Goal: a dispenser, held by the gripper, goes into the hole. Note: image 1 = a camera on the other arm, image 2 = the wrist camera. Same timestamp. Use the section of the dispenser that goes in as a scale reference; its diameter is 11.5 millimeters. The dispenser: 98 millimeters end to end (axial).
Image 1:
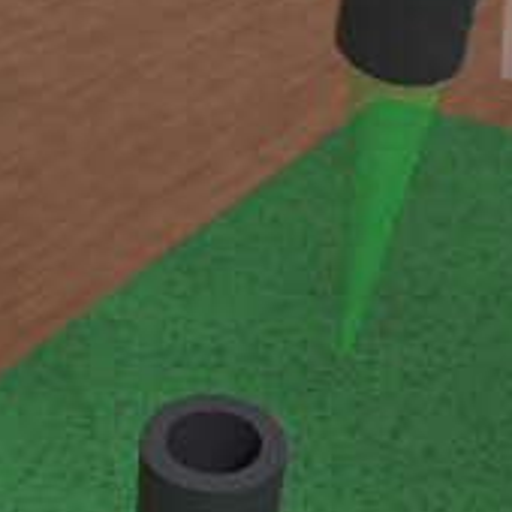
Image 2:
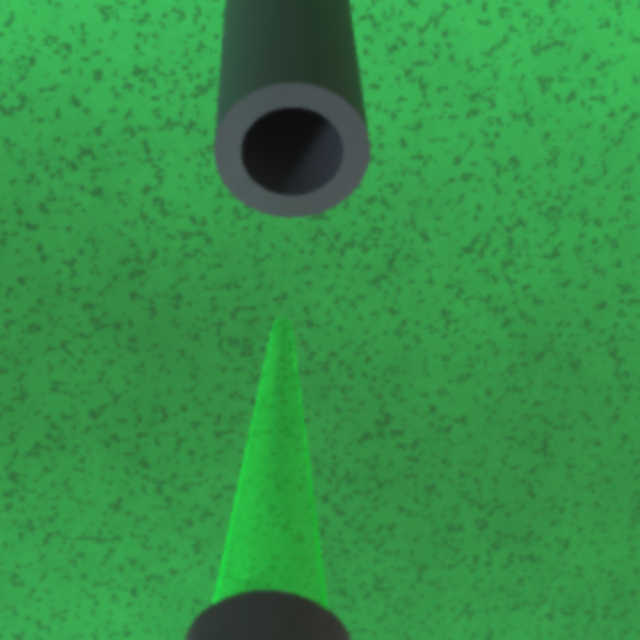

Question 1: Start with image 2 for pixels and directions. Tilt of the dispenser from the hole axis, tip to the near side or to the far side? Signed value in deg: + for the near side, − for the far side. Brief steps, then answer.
Tip at (282, 324)
30 mm back along its center line: (274, 511)
If it were straight, that would be at (285, 511)
The difference has a component of 0.8 px to the near side
At about 7.22 px/mm, that's 0.8 / 7.22 = 0.1 mm
Its rear end leans asin(0.1 / 30) = 0° that way
Answer: 0

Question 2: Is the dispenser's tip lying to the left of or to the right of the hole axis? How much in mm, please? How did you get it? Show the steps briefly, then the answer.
Tip at (282, 324), hole at (292, 152)
Gap along the axis ≈ 7.0 mm
Pushed straight in, it lands at (281, 290)
Its miss has a component of 13.7 px left
Scale that way ≈ 8.0 px/mm
Offset = 13.7 / 8.0 = 1.7 mm
Answer: 1.7 mm left

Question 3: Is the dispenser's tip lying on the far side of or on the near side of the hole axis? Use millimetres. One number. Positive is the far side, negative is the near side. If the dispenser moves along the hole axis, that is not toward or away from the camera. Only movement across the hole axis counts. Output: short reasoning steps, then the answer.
Image 2: tip at (282, 324), hole at (292, 152)
Image 1: tip at (342, 350), hole at (214, 441)
Let g be the gap along the axis, d the offset away from image 2's camera, and s the offset to the right in image 2
s ≈ -1.7 mm
In image 2 it looks 21.2 mm out along the axis: 0.51 g + 0.86 d + 0.01 s = 21.2
In image 1 it looks 14.0 mm out along the axis: 0.74 g + 0.47 d + 0.48 s = 14.0
Solving: g = 7.0 mm, d = 20.5 mm
Answer: 20.5

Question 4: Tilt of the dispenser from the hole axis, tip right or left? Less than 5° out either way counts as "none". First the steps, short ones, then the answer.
Tip at (282, 324)
30 mm back along its center line: (274, 511)
If it were straight, that would be at (285, 511)
The difference has a component of 10.9 px left
At about 9.79 px/mm, that's 10.9 / 9.79 = 1.1 mm
Its rear end leans asin(1.1 / 30) = 2° that way, so its tip points right
Answer: none
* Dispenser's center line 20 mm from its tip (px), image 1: (364, 231)
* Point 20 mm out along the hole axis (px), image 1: (224, 321)
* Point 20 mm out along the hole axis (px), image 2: (295, 247)
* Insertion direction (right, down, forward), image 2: [0.00, -0.44, 0.90]
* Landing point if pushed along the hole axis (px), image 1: (336, 389)

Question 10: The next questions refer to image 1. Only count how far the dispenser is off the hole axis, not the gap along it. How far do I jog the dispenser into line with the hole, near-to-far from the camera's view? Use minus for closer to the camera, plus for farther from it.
-13.9 mm

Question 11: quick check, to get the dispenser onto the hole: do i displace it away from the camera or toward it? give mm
toward the camera, 13.9 mm
